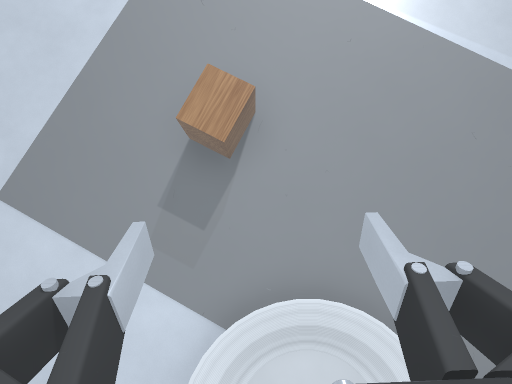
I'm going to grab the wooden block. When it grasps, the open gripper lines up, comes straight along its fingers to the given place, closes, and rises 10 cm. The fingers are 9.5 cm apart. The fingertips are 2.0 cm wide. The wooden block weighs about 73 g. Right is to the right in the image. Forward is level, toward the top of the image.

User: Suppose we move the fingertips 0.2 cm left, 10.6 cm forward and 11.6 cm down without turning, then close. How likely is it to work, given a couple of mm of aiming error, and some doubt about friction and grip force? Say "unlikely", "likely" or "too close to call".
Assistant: unlikely

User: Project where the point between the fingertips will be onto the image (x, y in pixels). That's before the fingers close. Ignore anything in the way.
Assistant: [253, 114]

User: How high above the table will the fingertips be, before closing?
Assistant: 3.0 cm
